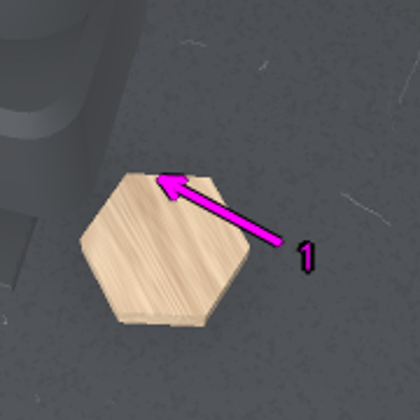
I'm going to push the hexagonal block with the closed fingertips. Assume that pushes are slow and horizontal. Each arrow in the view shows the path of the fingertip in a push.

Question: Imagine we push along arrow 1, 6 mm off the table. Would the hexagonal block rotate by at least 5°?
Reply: Yes.
